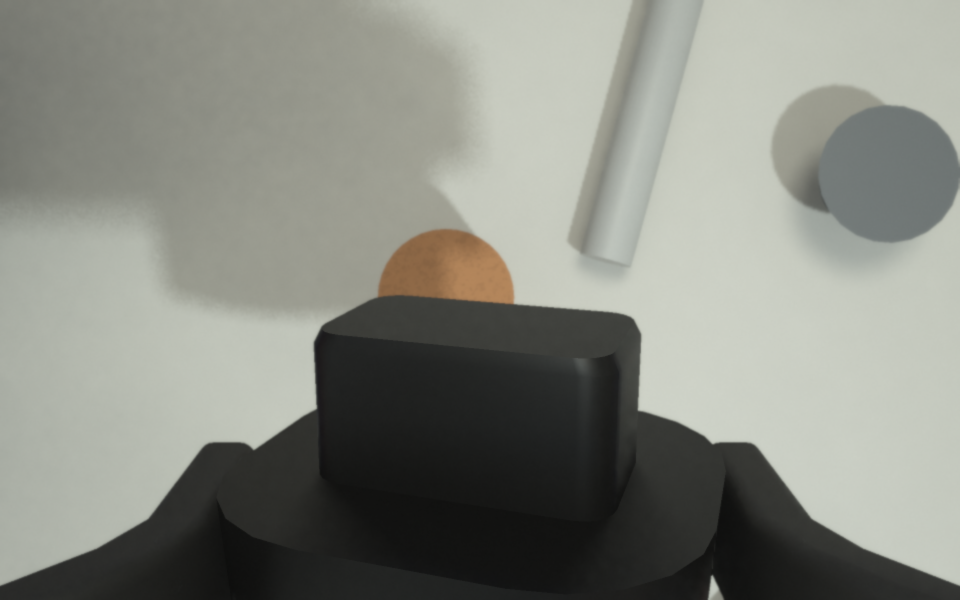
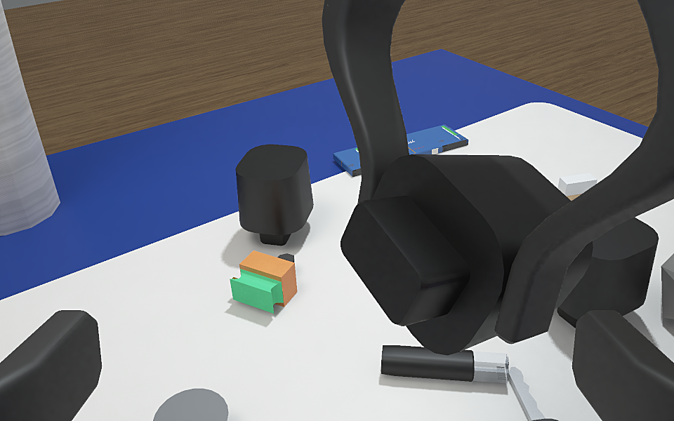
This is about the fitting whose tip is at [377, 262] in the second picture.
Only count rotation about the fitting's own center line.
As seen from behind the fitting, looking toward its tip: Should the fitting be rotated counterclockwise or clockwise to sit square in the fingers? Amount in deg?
18.6 degrees clockwise
